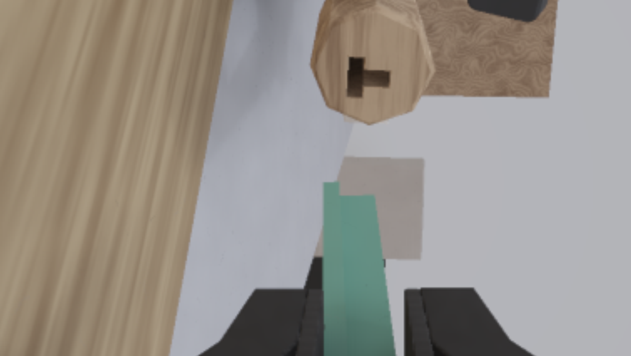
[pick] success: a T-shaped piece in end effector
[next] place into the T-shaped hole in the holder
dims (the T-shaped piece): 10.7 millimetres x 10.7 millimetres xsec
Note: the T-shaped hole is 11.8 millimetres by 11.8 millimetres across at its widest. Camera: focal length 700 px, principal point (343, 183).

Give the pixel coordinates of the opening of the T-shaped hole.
(368, 78)

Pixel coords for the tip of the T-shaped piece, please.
(349, 201)

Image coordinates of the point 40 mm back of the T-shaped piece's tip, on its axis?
(357, 329)

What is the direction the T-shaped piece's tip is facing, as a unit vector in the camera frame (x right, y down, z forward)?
[-0.03, -0.49, 0.87]

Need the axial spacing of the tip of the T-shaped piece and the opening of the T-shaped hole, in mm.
57.1 mm

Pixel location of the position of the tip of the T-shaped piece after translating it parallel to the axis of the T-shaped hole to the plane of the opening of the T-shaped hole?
(351, 98)

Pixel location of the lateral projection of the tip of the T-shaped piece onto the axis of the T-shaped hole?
(371, 176)

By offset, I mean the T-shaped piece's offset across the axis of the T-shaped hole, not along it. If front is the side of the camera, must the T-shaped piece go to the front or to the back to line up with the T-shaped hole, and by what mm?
To the front, 6.0 mm.

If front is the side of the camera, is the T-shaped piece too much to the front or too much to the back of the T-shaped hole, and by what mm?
Too much to the back, 6.0 mm.

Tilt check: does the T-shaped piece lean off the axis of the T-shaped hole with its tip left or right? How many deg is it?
Left, 3 degrees

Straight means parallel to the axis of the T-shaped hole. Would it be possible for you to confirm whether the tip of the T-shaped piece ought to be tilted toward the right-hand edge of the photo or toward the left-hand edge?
It ought to be tilted toward the right-hand edge.

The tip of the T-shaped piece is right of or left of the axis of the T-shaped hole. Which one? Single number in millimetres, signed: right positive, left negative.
-4.7

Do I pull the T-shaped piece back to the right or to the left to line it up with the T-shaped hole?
right

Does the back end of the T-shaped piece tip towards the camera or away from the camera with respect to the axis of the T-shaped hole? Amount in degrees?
0 degrees

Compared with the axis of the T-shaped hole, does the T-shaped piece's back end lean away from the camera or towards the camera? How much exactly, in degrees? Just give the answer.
0 degrees

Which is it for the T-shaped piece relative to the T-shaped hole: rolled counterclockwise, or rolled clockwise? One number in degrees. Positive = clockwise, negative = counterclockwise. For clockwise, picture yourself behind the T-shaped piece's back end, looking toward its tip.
-4

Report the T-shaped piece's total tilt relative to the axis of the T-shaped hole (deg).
3 degrees
